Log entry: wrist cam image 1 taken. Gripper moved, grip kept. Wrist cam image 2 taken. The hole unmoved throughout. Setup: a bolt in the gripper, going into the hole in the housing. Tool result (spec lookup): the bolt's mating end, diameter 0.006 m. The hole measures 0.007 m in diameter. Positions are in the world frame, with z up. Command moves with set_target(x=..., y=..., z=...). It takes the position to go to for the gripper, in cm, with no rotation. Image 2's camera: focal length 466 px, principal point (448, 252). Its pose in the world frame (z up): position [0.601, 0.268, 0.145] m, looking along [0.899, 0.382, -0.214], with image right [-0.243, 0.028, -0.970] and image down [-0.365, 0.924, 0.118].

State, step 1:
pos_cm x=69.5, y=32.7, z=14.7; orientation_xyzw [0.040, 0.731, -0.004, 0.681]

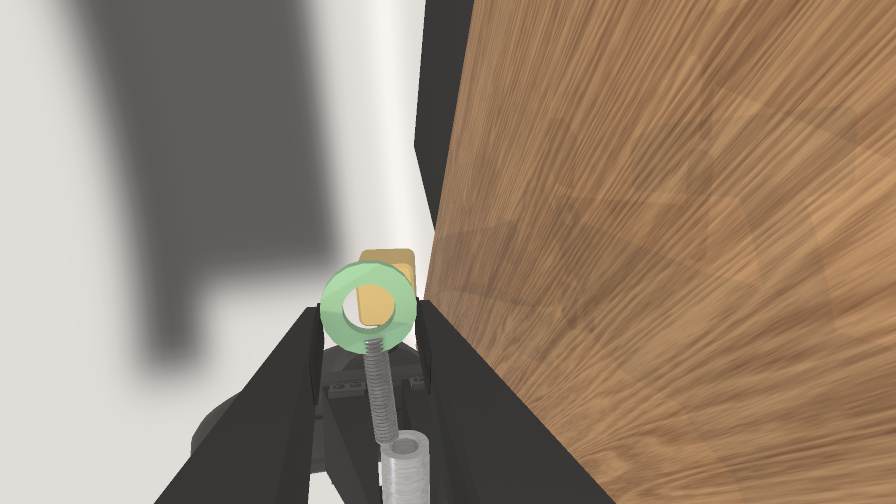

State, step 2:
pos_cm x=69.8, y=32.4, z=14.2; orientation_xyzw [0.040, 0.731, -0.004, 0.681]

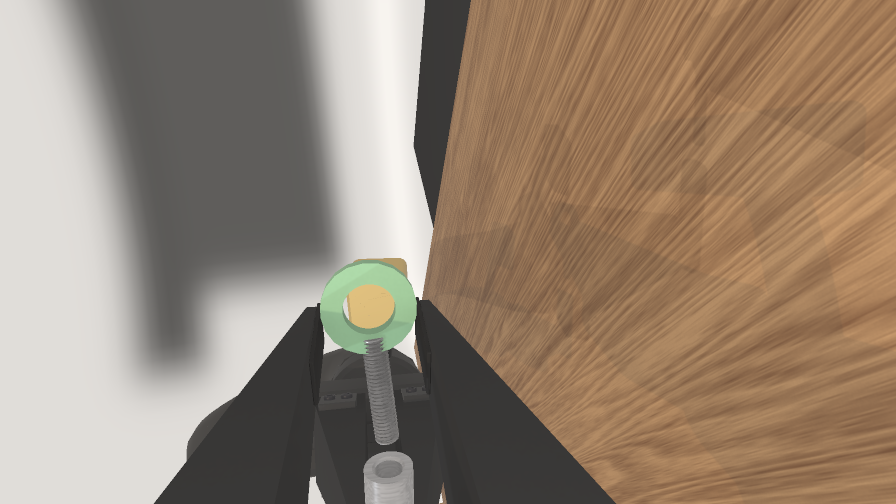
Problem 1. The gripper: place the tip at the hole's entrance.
set_target(x=69.8, y=33.3, z=14.2)
